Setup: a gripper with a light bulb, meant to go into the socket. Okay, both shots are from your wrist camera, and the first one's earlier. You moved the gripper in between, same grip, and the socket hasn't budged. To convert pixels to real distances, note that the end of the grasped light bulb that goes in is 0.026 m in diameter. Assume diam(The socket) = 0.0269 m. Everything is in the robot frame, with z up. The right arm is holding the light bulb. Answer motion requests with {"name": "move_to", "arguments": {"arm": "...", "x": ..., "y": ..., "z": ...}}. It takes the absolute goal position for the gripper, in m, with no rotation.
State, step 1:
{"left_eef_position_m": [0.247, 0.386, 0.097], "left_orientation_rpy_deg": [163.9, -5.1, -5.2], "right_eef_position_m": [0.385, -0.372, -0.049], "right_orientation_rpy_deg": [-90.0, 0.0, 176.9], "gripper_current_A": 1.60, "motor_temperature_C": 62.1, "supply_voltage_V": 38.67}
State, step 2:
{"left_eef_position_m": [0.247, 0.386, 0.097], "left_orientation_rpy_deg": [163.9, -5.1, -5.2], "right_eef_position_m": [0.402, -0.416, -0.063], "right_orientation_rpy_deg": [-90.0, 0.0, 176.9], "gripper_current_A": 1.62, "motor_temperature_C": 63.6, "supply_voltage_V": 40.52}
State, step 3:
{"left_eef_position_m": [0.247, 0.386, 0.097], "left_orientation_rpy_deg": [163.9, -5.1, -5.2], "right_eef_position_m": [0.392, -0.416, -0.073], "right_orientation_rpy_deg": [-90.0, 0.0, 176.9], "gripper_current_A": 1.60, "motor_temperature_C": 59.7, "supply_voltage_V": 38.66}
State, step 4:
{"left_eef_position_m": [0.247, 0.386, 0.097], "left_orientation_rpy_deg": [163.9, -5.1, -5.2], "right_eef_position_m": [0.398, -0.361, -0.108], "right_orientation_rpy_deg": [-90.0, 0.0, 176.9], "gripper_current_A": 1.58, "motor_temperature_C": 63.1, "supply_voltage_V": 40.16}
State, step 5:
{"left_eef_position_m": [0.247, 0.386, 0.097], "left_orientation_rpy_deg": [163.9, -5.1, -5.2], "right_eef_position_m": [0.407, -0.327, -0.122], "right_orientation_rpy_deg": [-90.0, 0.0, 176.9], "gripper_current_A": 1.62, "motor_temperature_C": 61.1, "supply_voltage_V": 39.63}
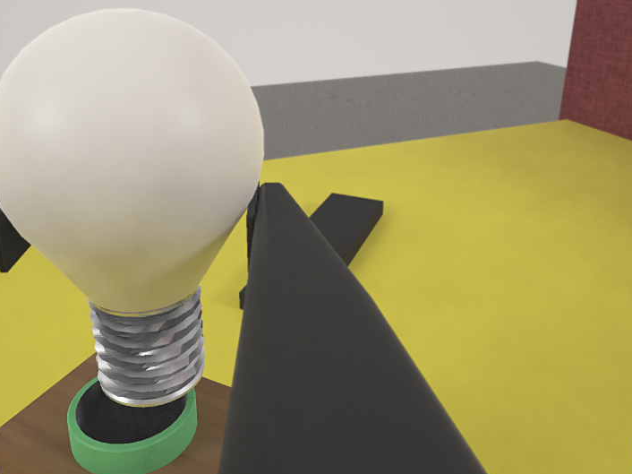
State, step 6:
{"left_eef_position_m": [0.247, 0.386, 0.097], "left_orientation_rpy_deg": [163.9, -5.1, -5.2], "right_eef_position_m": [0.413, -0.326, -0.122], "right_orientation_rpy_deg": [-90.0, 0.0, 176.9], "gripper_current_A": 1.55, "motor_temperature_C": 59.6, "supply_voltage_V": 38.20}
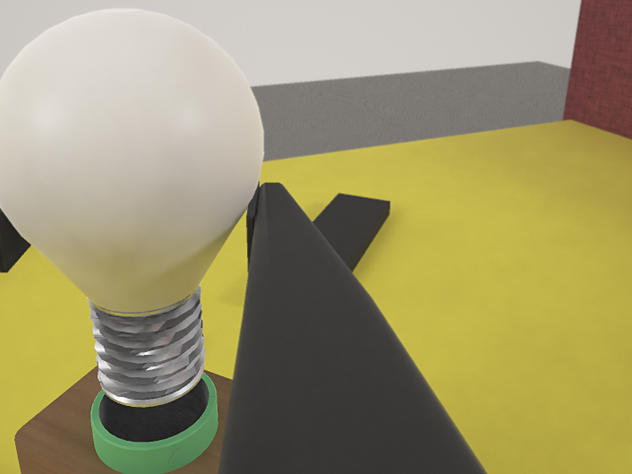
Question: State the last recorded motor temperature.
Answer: 59.6 C
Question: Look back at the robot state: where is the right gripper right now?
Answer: [0.413, -0.326, -0.122]
